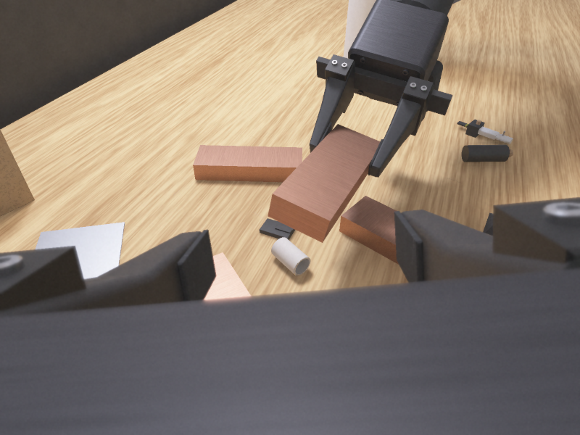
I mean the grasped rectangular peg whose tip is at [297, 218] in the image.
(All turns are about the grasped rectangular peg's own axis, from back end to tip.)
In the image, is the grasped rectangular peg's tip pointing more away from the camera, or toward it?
toward
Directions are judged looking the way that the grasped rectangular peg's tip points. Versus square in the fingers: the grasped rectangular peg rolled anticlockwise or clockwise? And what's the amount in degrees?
4.3° anticlockwise
